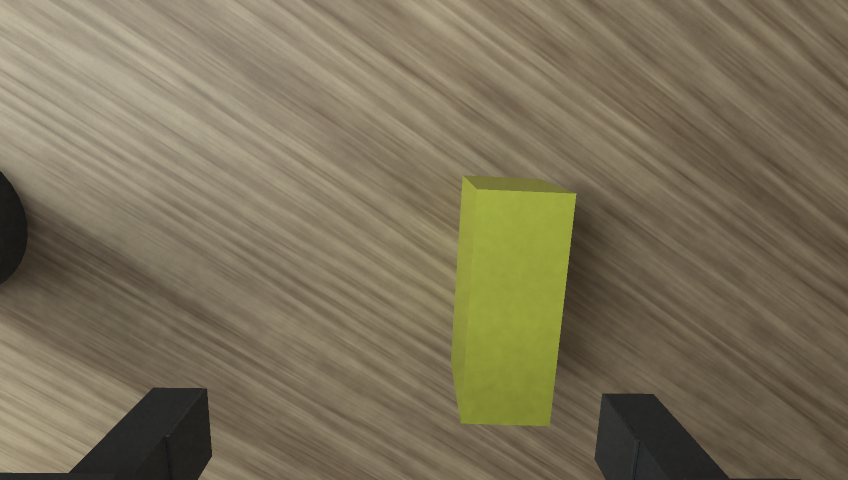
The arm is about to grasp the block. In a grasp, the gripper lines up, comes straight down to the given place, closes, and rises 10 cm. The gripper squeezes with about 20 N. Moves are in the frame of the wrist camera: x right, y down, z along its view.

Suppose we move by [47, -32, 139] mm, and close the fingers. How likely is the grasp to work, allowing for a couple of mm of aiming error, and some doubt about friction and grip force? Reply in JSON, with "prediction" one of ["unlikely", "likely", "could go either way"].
{"prediction": "likely"}

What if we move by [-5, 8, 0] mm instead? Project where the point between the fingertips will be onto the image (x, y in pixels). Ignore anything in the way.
[388, 455]

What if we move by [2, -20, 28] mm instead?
[415, 328]

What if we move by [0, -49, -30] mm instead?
[400, 232]

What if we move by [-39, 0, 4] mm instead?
[258, 418]
